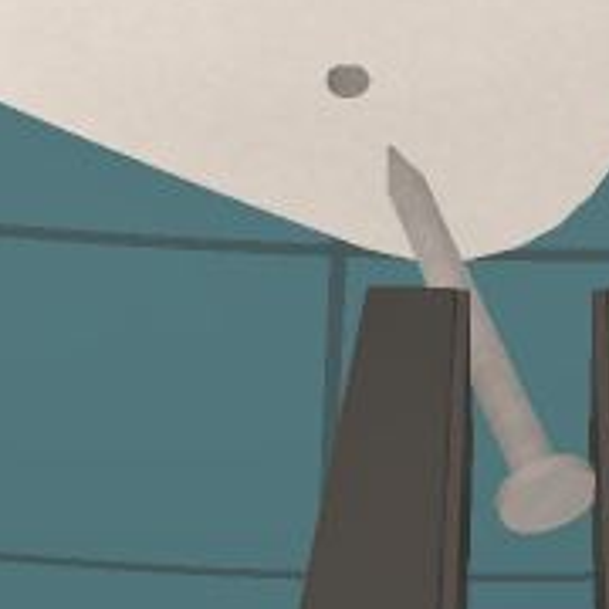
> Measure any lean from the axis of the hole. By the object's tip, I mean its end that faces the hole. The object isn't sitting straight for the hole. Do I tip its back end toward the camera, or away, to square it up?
Toward

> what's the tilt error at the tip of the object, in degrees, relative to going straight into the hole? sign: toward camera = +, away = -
+4°

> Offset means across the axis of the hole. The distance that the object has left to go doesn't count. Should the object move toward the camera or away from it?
toward

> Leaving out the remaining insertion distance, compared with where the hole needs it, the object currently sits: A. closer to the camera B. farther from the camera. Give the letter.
B

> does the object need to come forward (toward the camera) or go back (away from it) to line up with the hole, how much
forward, 2 mm

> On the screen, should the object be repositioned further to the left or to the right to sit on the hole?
It should be repositioned further to the left.

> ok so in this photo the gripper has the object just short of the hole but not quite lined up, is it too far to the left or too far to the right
too far to the right

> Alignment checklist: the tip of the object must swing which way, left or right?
right

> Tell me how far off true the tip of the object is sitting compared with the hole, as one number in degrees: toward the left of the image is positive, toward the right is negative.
15°
